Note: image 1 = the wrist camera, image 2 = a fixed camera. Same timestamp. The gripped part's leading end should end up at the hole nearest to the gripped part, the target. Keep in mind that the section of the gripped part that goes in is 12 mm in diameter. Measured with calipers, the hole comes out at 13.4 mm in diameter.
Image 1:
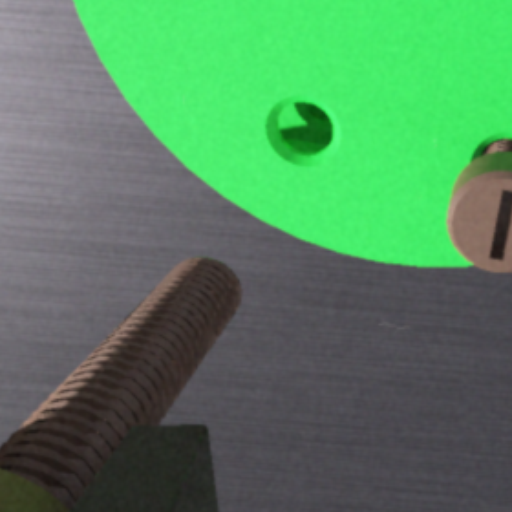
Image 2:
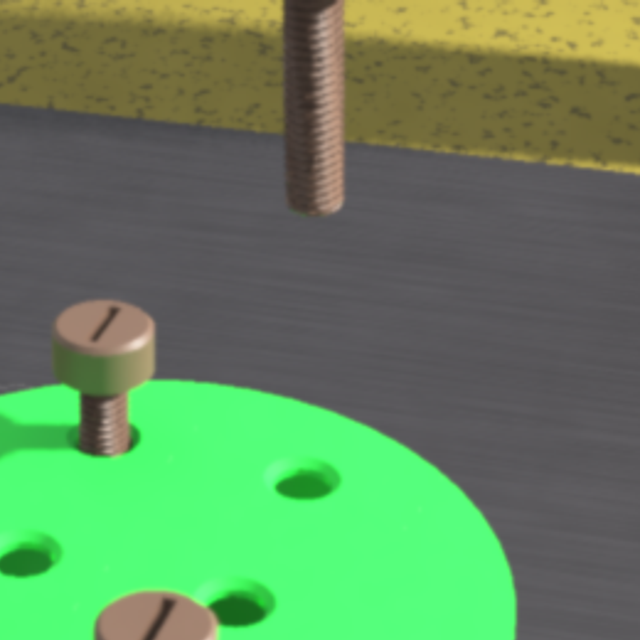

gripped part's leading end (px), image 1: (205, 290)
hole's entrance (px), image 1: (303, 131)
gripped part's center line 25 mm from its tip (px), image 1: (142, 367)
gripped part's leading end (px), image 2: (314, 201)
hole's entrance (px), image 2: (302, 478)
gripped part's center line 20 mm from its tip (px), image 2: (313, 116)
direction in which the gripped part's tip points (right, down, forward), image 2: [0.09, 0.71, 0.70]
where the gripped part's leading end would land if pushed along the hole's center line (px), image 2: (298, 473)
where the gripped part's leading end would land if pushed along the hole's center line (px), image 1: (308, 138)
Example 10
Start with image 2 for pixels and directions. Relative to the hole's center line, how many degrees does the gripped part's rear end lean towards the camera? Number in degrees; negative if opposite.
7
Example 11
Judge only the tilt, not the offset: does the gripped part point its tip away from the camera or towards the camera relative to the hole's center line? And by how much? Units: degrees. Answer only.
7° away
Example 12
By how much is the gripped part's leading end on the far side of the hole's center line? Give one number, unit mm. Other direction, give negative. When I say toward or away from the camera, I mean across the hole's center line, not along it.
2
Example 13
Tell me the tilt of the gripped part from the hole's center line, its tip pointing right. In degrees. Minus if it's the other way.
3
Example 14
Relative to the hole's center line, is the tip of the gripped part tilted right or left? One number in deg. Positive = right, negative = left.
3
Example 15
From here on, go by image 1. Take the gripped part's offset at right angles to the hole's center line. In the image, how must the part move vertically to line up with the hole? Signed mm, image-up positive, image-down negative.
+2 mm
